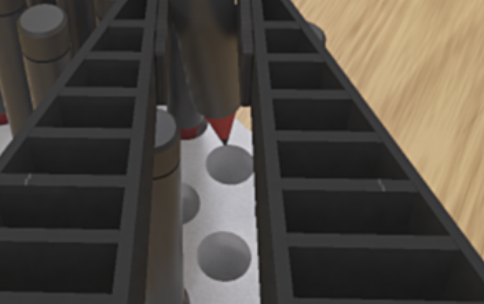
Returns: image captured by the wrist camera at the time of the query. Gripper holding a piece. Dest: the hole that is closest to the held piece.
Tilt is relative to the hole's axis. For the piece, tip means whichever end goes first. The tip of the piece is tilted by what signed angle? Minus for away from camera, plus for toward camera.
-16°
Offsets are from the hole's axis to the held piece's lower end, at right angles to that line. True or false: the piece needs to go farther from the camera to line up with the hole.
False
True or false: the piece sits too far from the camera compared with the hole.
True
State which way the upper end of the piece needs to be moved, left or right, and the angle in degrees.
Right, 4 degrees
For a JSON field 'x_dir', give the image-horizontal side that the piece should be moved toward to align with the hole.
right
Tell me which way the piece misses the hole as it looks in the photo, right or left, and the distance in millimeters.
Left, 1 millimeter
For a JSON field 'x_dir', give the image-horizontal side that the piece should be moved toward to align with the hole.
right
